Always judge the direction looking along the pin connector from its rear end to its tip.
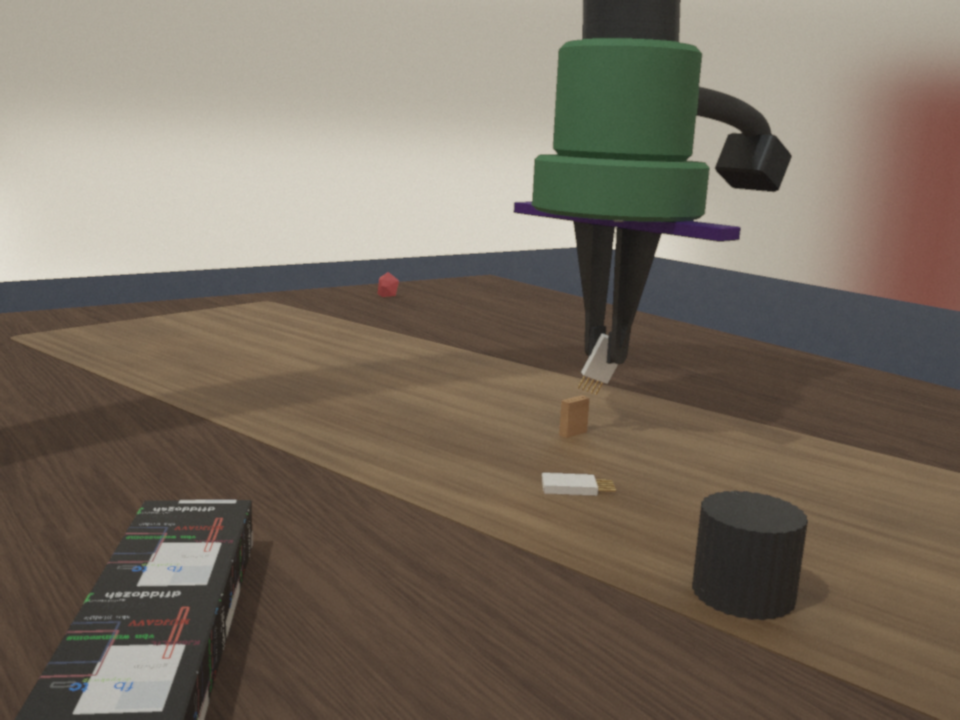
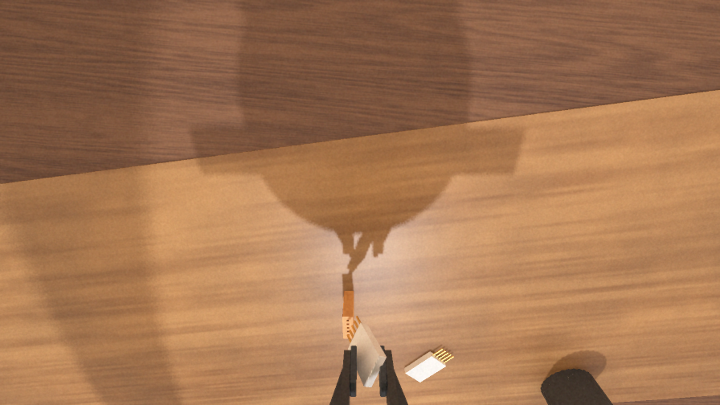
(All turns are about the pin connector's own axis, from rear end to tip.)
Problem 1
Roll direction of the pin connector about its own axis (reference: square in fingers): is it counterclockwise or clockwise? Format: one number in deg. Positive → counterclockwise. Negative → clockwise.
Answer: -26
